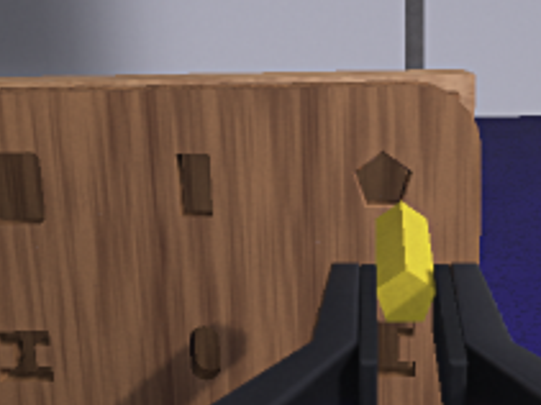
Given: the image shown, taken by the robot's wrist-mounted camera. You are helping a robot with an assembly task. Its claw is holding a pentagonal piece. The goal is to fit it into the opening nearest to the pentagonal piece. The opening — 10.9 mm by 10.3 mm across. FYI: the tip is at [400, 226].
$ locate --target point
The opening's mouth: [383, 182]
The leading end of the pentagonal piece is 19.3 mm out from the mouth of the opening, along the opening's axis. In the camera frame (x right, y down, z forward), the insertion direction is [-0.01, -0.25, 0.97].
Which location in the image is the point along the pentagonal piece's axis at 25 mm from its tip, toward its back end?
[404, 285]
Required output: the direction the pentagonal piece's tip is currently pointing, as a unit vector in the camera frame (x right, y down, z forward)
[0.01, -0.42, 0.91]
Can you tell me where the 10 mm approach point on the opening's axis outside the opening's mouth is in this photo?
[384, 190]
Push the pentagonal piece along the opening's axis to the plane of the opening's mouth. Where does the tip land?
[396, 207]
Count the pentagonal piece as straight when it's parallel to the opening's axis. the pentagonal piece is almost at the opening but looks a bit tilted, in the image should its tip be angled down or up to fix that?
its tip should be angled down.
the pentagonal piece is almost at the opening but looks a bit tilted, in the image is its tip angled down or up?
its tip is angled up.
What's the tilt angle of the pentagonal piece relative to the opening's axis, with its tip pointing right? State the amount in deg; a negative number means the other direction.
1
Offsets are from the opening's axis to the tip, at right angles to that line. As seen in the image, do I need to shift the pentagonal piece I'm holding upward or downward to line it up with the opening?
upward
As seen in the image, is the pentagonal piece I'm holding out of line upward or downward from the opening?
downward
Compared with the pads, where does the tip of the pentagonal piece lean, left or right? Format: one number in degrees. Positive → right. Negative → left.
0
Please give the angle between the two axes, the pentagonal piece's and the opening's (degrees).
10 degrees
